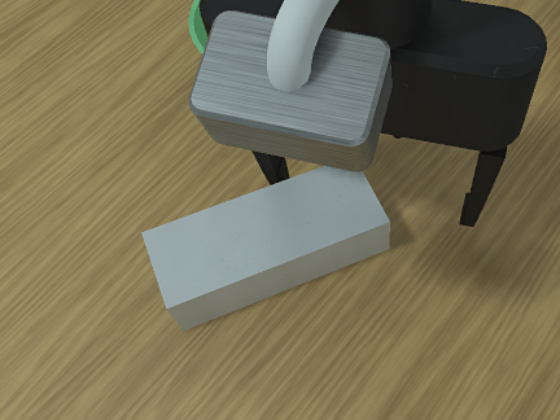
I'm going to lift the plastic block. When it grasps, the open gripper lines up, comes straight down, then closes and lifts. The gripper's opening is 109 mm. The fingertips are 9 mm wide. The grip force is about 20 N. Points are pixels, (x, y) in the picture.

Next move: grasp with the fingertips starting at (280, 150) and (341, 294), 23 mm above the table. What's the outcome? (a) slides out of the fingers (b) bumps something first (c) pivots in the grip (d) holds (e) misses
d
